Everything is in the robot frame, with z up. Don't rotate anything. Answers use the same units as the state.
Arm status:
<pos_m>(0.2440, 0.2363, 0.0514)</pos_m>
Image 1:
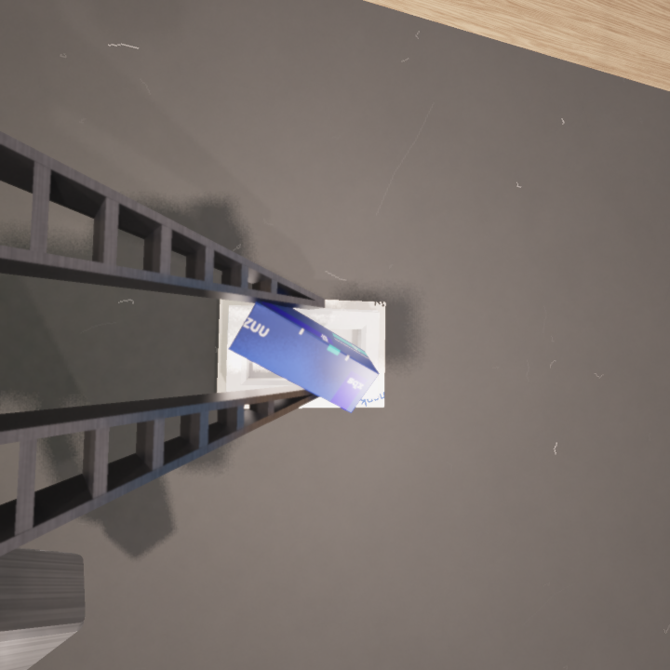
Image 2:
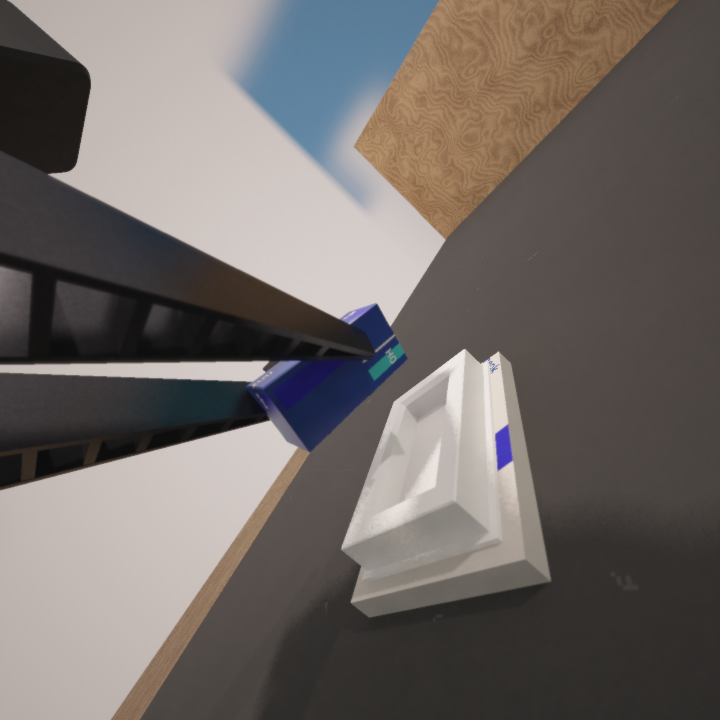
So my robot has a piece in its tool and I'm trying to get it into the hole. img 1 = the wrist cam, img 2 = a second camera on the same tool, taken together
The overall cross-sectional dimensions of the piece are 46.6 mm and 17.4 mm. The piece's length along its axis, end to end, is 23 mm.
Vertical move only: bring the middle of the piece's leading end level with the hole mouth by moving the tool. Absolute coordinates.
(0.2440, 0.2363, 0.0282)
